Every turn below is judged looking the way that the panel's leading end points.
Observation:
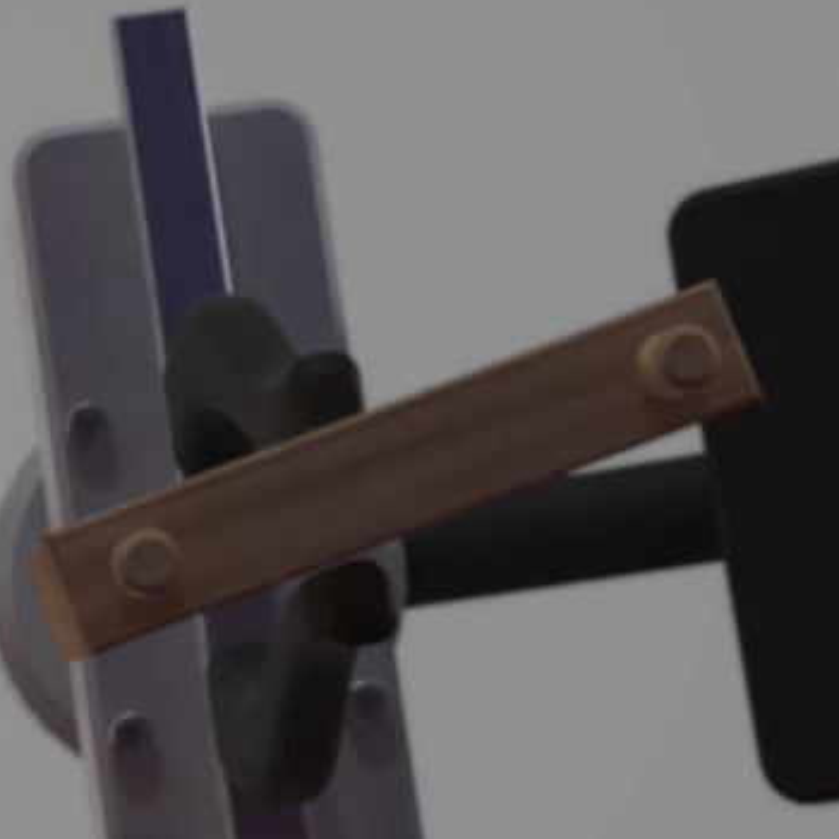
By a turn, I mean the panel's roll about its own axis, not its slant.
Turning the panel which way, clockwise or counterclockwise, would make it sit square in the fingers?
Counterclockwise
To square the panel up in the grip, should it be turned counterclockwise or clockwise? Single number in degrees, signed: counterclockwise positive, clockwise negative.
13
